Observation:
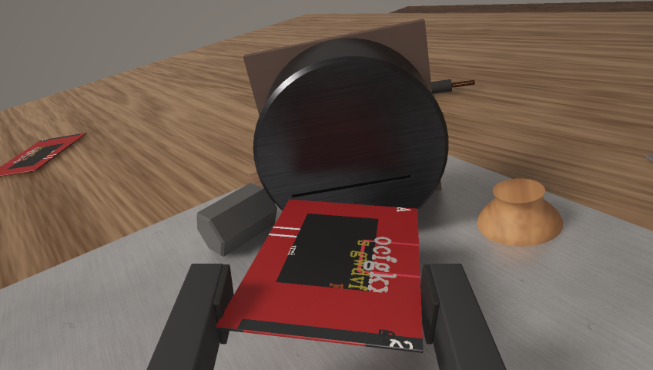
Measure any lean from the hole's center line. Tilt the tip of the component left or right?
Left

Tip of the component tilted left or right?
Right

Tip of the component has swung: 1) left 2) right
2

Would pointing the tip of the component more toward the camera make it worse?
No

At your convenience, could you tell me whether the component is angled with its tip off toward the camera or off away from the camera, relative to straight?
Away

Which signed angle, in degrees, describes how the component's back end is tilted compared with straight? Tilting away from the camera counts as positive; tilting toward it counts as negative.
-7°

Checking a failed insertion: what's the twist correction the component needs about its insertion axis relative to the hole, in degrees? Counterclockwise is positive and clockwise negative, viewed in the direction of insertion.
11°

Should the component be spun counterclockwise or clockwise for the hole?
Counterclockwise
